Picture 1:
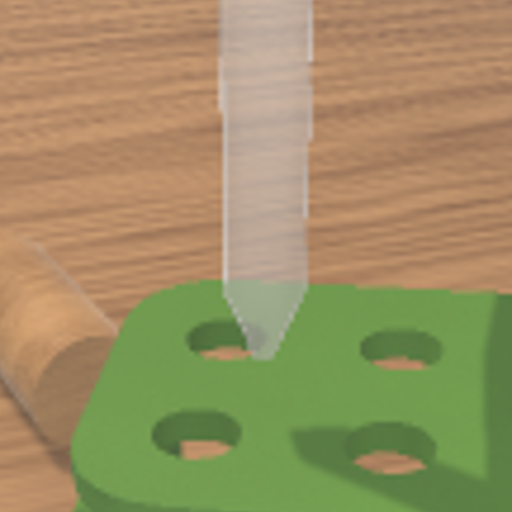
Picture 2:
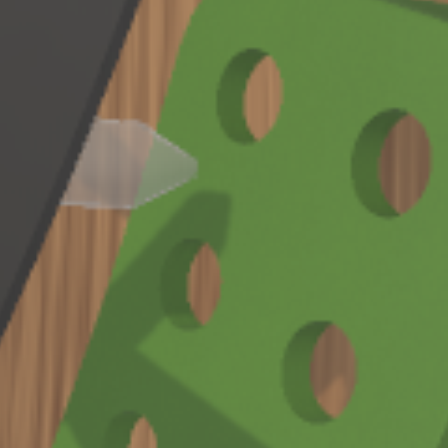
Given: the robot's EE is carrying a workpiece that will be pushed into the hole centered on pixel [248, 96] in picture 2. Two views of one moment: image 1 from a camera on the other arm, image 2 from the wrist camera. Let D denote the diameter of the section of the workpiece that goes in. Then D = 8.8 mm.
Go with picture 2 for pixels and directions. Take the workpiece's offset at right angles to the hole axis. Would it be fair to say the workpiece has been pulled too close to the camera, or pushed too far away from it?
pulled
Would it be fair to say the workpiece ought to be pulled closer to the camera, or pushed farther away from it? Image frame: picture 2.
pushed
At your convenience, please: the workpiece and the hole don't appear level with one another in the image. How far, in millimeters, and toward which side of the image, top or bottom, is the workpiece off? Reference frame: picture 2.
Toward the bottom, 8.1 mm
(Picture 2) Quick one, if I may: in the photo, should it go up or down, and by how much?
Up, 8.1 mm
